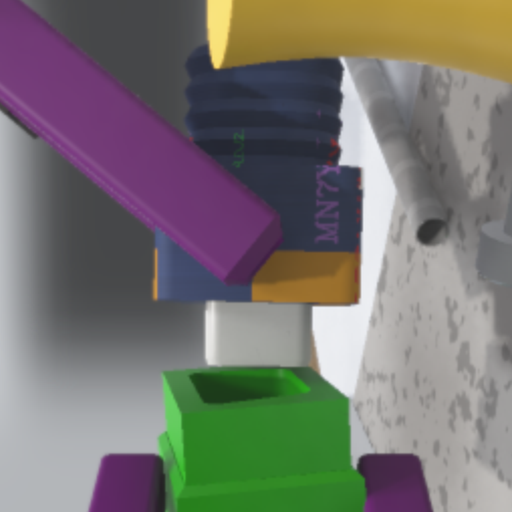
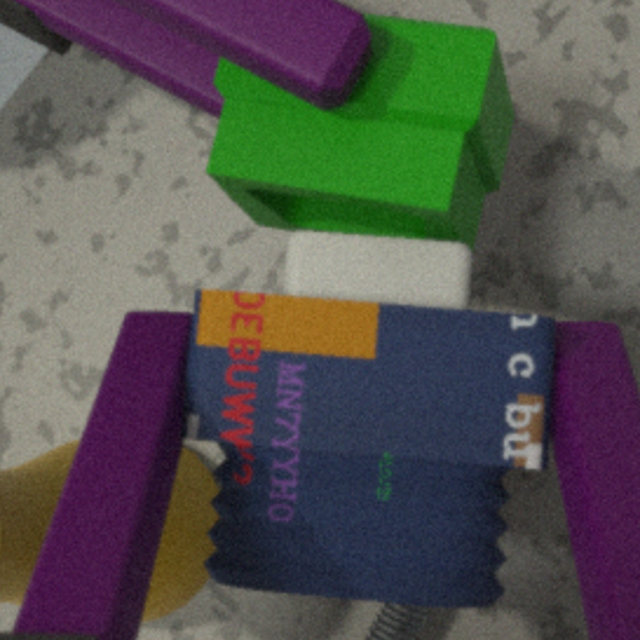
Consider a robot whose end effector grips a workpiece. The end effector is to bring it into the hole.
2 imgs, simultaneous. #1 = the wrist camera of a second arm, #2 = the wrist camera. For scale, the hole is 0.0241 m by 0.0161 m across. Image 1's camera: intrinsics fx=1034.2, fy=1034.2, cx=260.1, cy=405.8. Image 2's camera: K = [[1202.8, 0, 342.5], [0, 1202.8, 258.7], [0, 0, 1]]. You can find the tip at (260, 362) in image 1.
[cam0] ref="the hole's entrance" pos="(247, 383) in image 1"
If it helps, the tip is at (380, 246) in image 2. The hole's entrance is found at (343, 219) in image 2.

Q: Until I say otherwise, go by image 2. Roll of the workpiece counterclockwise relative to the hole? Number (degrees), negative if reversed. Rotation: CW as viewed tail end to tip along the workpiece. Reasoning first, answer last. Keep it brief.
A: Across its tip, its midline runs from (298, 240) to (463, 252)
Matched to the hole, that would run from (301, 242) to (462, 249)
So it's rolled about 12° clockwise
Final answer: -12
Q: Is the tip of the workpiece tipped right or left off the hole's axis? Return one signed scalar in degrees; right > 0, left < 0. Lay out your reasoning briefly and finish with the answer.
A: Tip at (380, 246)
30 mm back along its center line: (362, 474)
If it were straight, that would be at (329, 468)
The difference has a component of 34.1 px right
At about 7.78 px/mm, that's 34.1 / 7.78 = 4.4 mm
Its tail end leans asin(4.4 / 30) = 8° that way, so its tip points left
Final answer: -8
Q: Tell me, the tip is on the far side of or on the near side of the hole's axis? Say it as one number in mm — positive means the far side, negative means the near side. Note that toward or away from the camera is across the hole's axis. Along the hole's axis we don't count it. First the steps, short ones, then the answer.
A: Image 2: tip at (380, 246), hole at (343, 219)
Image 1: tip at (260, 362), hole at (247, 383)
Let g be the gap along the axis, d the offset away from image 2's camera, and s the offset to the right in image 2
s ≈ 5.6 mm
In image 2 it looks 2.4 mm out along the axis: 0.97 g + 0.24 d = 2.4
In image 1 it looks 2.1 mm across the axis (right is positive): 0.99 d + 0.12 s = 2.1
Solving: g = 2.1 mm, d = 1.4 mm
Final answer: 1.4
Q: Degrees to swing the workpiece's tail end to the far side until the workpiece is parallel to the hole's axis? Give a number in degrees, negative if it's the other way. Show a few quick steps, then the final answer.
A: If it were straight, the workpiece would be seen about 77° from end-on
It's seen about 81° from end-on
Its tail end leans 81 - 77 = 4° to the far side, so its tip points to the near side
Final answer: -4
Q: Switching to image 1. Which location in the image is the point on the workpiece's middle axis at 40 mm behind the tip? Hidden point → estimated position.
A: (266, 101)
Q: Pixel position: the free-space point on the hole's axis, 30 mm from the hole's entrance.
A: (236, 181)
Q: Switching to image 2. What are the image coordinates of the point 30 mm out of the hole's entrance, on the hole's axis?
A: (290, 442)
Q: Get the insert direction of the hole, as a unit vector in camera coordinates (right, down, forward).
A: [0.23, -0.95, 0.21]
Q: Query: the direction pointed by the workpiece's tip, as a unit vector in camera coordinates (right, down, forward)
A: [0.08, -0.98, 0.15]
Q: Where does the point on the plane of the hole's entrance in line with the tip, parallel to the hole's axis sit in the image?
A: (384, 231)
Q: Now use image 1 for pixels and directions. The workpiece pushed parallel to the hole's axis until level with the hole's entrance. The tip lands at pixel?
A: (261, 376)
